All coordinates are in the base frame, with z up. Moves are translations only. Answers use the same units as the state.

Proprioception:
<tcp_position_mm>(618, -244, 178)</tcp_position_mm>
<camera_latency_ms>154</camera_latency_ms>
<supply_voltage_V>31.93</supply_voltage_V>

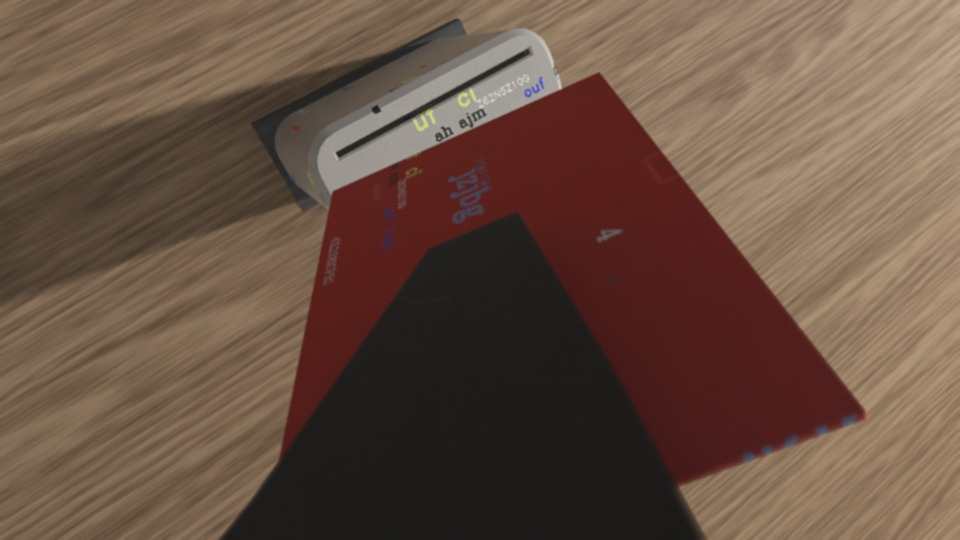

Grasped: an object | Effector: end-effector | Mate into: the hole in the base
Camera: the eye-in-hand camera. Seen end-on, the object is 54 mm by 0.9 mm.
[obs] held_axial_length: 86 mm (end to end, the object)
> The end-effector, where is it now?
(618, -244, 178)
